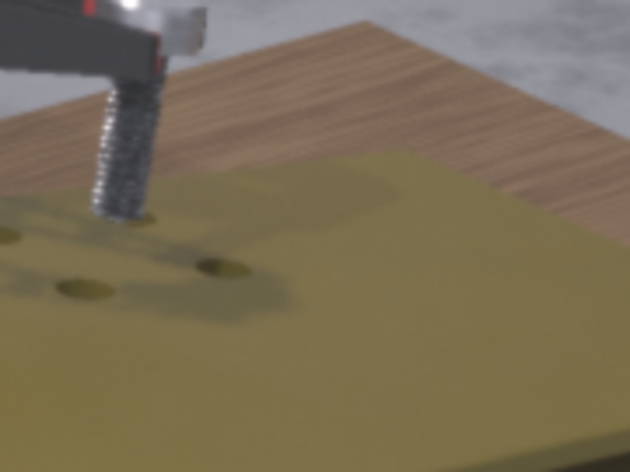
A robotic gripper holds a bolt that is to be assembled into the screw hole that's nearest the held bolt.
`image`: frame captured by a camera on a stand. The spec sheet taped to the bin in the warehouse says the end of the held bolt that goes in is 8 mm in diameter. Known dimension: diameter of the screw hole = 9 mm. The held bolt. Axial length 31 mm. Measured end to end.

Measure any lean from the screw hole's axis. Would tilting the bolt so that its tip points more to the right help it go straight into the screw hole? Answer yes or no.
yes
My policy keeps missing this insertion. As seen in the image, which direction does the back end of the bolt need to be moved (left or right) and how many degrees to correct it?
Left, 5 degrees
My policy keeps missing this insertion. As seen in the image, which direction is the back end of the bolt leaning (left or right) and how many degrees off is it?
Right, 5 degrees
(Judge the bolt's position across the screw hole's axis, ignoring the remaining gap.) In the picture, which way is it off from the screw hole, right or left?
right
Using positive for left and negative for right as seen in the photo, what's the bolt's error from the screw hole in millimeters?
-3.8 mm
